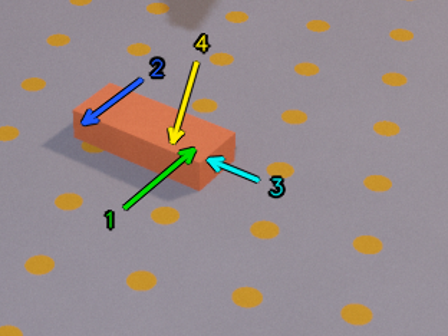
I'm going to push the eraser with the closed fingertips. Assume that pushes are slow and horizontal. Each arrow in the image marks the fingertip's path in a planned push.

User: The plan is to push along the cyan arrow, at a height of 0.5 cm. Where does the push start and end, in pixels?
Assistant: From [257, 179] to [209, 159]

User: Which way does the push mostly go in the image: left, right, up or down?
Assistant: left

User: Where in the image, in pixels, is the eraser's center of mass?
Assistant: [153, 135]

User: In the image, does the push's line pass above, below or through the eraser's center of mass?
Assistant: Through it

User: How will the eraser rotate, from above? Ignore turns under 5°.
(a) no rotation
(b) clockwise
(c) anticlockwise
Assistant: a
